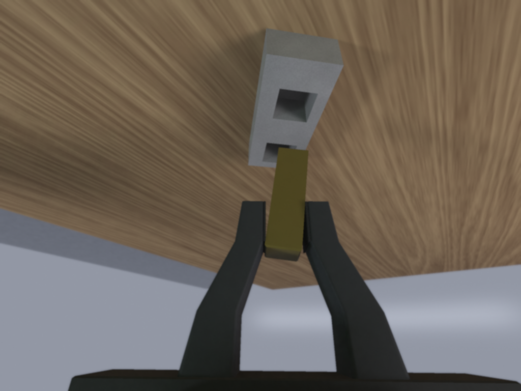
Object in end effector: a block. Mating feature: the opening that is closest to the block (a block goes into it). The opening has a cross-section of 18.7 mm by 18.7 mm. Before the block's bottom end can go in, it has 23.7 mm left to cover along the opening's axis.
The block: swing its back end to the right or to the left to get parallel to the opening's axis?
right

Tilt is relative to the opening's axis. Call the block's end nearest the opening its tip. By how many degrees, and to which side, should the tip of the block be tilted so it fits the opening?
7° to the left

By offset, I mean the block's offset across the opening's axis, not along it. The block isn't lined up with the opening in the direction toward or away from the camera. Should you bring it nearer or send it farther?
Nearer

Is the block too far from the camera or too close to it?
Too far from the camera, by 10.5 mm.

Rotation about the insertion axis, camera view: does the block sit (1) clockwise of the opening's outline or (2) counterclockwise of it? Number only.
2

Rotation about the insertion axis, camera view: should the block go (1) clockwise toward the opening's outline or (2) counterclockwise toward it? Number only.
1

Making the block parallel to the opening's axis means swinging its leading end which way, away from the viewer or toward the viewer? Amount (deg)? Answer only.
toward, 3 degrees

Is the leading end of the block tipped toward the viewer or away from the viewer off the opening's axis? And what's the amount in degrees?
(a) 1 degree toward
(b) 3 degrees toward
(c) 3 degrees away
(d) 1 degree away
c
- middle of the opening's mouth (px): [294, 106]
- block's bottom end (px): [292, 157]
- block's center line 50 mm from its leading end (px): [282, 254]
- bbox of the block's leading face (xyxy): [278, 147, 306, 166]
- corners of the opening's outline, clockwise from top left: [279, 88], [318, 93], [306, 122], [272, 118]
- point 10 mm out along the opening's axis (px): [295, 121]
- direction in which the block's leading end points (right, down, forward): [0.14, -0.85, 0.51]
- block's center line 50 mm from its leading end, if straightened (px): [298, 256]
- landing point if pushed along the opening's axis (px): [290, 122]
